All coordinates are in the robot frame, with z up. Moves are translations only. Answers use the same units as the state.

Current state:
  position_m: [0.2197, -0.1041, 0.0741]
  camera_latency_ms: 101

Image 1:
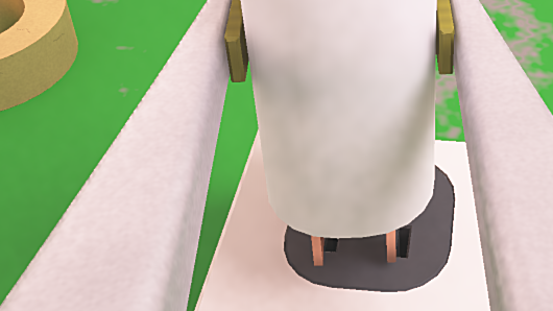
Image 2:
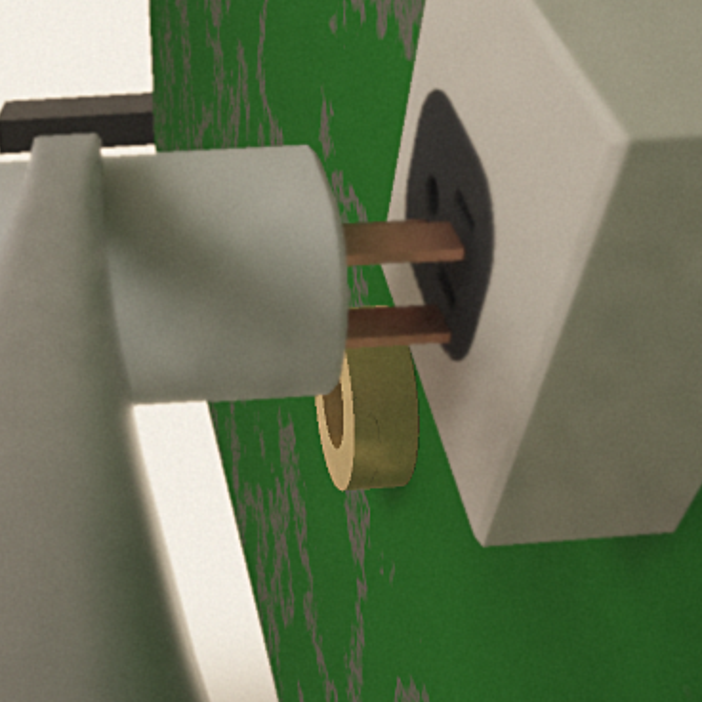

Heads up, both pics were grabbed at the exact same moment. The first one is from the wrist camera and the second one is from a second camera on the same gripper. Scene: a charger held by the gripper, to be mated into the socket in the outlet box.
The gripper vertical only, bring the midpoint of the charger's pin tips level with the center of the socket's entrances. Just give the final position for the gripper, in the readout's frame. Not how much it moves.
[0.2197, -0.1041, 0.0729]
